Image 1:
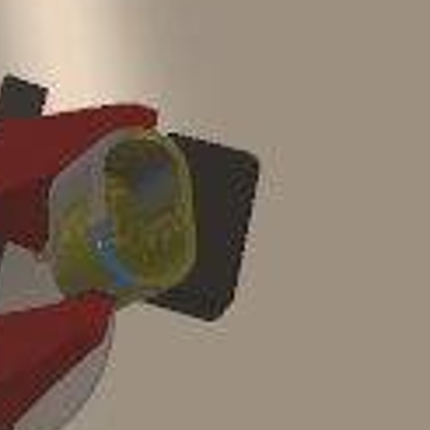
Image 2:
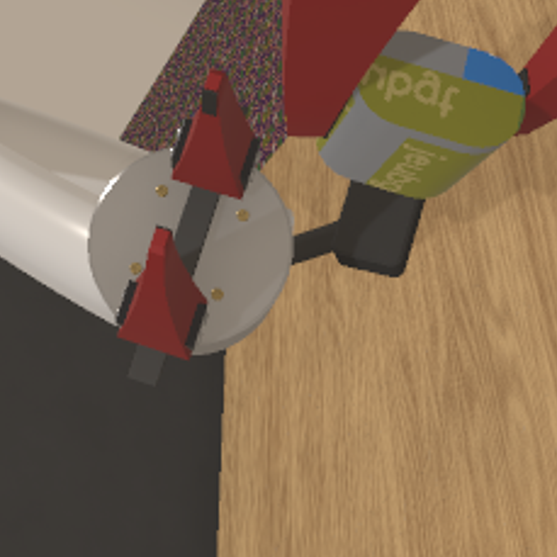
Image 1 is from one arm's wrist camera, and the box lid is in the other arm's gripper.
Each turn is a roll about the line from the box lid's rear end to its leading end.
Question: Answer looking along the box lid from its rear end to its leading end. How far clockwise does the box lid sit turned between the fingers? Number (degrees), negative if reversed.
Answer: 17
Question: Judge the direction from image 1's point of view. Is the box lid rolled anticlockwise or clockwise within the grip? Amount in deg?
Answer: Anticlockwise, 17 deg
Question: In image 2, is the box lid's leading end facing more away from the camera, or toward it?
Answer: Away
